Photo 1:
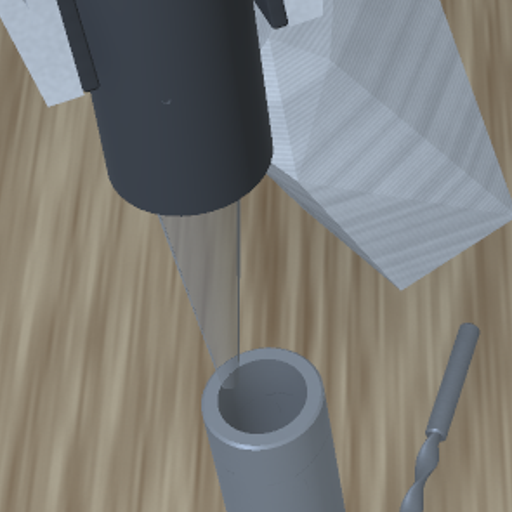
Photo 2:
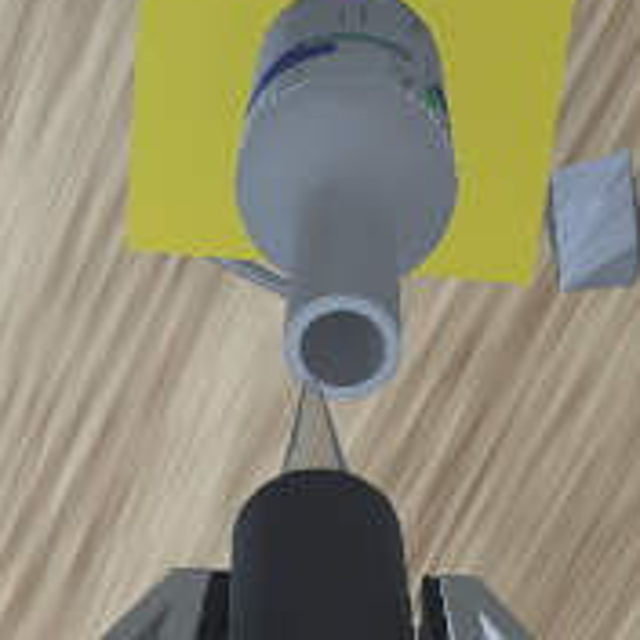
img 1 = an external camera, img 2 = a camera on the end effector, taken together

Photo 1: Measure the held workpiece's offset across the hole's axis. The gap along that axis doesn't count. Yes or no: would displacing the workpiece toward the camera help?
No
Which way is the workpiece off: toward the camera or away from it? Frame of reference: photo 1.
Toward the camera, 2.3 mm.
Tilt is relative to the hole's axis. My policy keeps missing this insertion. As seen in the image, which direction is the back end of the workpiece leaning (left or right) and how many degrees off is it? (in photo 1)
Right, 2 degrees
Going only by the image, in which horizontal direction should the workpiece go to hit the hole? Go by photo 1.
Rightward
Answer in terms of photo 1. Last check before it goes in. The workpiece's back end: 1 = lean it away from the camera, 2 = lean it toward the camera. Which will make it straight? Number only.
2
